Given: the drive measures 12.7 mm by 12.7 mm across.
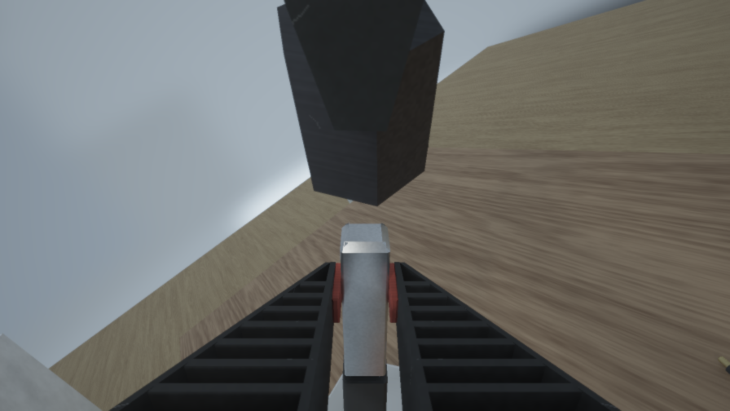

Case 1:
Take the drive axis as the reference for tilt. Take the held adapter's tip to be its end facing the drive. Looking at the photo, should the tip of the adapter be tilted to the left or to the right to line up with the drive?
To the left.
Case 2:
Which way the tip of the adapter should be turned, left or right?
It should be turned to the left.
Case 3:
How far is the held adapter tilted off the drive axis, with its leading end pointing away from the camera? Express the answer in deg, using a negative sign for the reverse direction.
25
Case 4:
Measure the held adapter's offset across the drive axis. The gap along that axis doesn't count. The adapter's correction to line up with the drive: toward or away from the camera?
Toward
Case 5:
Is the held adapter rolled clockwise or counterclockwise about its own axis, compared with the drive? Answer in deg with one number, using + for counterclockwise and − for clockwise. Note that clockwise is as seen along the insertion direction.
-19
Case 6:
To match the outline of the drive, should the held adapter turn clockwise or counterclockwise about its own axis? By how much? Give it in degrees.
19° counterclockwise
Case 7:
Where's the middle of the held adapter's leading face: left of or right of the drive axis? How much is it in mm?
0.4 mm left
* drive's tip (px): (364, 232)
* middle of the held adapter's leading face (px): (363, 158)
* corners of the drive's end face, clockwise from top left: (345, 222), (383, 222), (386, 243), (344, 243)
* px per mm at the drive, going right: 3.8
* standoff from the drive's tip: 19.7 mm
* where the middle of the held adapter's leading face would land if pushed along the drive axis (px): (363, 227)
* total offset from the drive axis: 2.6 mm
